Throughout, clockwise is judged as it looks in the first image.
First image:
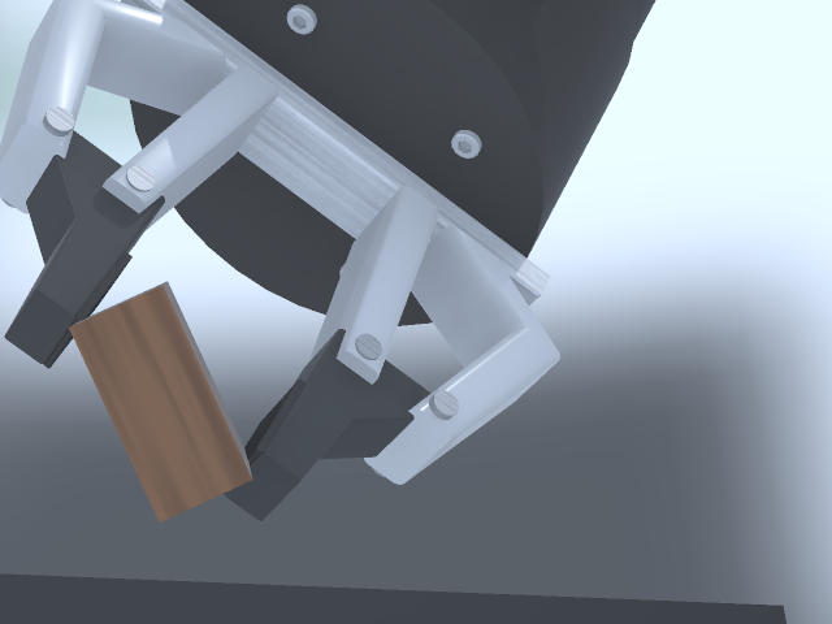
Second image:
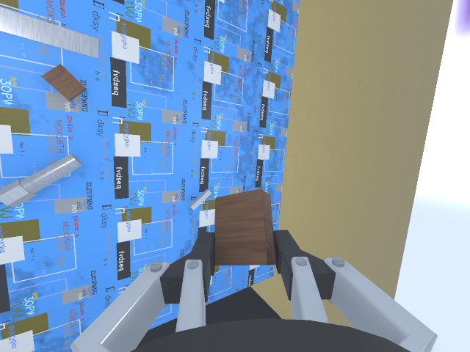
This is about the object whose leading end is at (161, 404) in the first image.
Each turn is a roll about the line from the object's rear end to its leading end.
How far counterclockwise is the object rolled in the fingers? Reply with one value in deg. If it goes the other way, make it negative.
-29
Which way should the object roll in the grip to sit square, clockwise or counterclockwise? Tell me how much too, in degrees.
29° counterclockwise
